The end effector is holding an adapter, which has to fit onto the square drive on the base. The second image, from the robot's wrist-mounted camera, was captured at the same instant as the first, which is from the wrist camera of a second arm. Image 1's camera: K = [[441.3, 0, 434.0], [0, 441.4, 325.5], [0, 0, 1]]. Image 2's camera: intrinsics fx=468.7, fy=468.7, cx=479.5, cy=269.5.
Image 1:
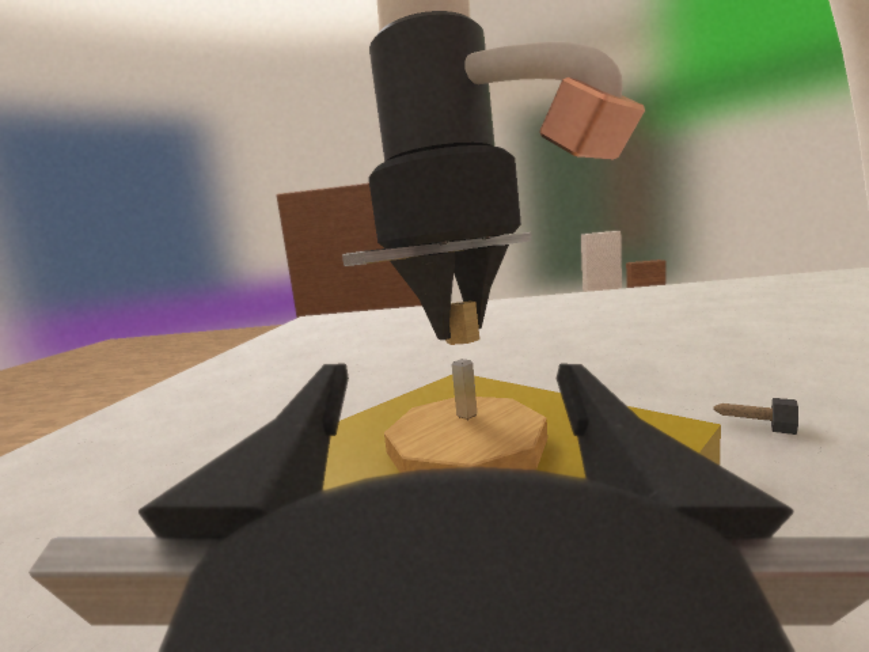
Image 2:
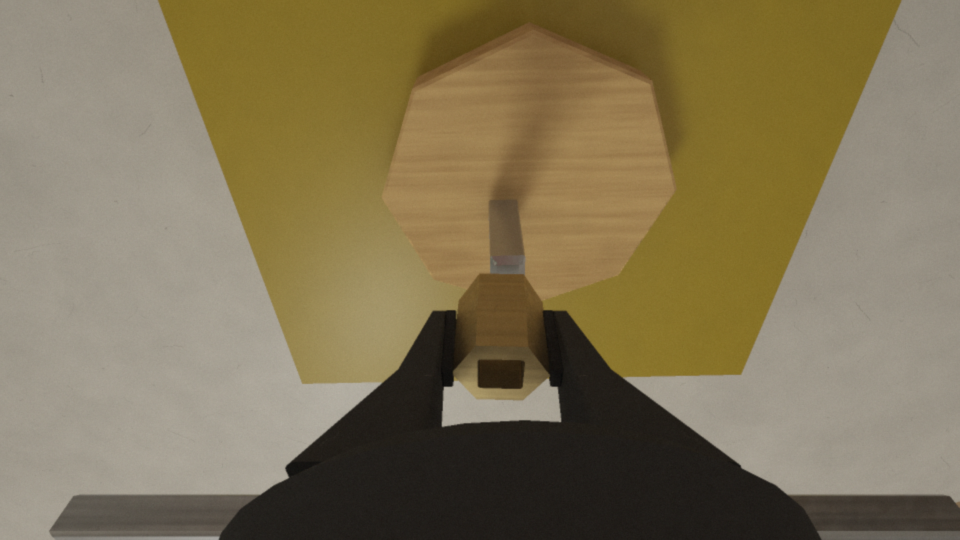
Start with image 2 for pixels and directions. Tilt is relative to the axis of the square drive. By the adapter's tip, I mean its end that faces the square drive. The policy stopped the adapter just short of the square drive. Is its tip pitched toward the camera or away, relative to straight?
Its tip is pitched toward the camera.
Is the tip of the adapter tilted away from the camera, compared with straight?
No
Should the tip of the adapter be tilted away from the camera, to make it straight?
Yes
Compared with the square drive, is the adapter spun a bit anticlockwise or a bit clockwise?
clockwise
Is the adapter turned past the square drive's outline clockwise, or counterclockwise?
clockwise
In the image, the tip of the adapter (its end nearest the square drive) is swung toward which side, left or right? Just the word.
right
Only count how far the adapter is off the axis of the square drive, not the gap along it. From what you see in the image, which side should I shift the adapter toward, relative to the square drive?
The right
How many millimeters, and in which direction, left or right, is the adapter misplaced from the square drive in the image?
2.4 mm, left
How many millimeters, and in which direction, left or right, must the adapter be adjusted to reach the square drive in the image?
2.4 mm, right
